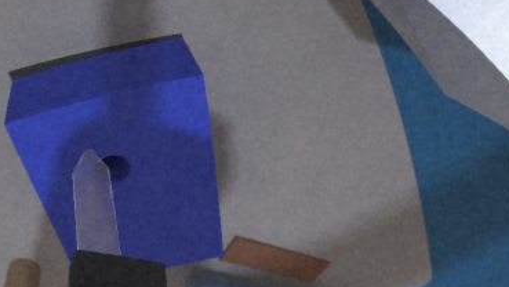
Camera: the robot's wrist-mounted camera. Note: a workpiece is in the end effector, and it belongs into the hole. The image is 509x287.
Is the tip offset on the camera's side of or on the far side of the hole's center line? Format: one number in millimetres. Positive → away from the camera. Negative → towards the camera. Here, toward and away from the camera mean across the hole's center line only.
-10
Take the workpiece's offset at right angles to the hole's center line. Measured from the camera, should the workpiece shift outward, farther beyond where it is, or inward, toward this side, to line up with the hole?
Outward
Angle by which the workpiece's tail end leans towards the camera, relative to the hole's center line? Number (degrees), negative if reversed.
-6.1
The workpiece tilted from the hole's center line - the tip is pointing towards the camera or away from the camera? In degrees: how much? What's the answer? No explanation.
6.1 degrees towards
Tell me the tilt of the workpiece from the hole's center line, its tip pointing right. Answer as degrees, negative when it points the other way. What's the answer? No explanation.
-0.7
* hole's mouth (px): x=113, y=171
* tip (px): x=88, y=152
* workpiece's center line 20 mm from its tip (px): x=93, y=201
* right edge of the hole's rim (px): x=130, y=169
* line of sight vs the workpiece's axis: 41.4 degrees
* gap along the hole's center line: 2 mm
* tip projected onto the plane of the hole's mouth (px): x=88, y=147
